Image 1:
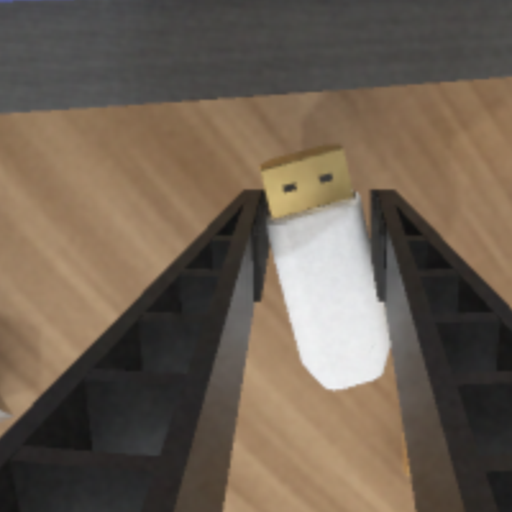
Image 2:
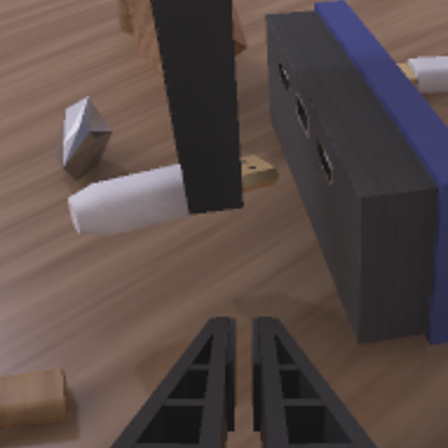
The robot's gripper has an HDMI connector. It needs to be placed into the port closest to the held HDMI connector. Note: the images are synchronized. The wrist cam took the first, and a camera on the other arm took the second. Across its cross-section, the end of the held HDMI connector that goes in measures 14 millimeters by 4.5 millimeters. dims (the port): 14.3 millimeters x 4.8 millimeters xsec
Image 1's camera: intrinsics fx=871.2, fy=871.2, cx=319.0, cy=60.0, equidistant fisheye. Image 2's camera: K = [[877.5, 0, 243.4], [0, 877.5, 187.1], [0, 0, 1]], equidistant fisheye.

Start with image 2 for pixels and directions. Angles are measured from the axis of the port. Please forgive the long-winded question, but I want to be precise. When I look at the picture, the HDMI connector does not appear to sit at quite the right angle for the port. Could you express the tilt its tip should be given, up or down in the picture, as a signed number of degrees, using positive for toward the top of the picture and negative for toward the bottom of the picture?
-6°

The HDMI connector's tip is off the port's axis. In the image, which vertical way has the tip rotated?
Up

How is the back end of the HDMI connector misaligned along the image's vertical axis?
Tilted down

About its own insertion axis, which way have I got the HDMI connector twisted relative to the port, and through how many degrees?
Counterclockwise, through 13 degrees.

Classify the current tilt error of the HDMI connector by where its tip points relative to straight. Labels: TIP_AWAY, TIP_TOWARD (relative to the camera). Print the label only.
TIP_AWAY

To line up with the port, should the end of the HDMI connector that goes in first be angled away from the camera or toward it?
toward

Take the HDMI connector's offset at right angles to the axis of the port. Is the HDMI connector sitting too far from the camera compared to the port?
Yes

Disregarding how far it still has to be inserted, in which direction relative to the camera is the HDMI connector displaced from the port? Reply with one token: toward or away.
away

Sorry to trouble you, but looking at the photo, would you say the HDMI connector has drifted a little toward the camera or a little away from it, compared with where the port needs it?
away
